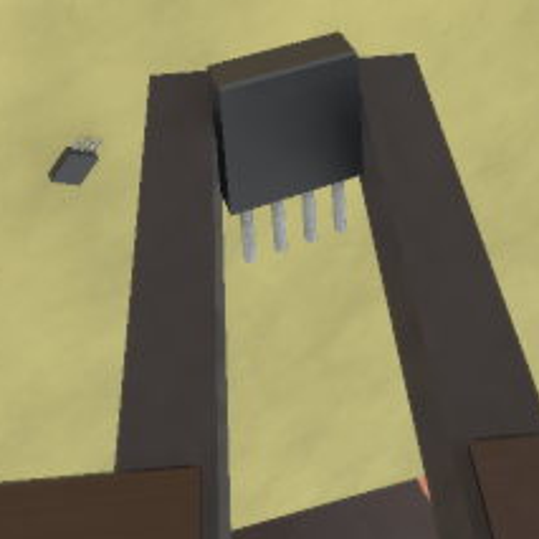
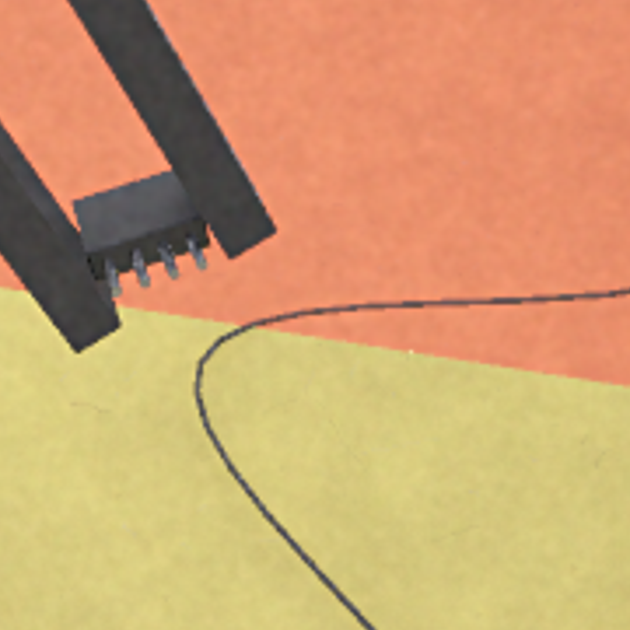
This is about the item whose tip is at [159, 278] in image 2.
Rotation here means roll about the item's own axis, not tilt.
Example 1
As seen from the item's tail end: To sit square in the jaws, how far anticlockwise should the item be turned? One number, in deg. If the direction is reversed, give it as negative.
-16

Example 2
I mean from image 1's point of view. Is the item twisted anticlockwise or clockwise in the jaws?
Anticlockwise
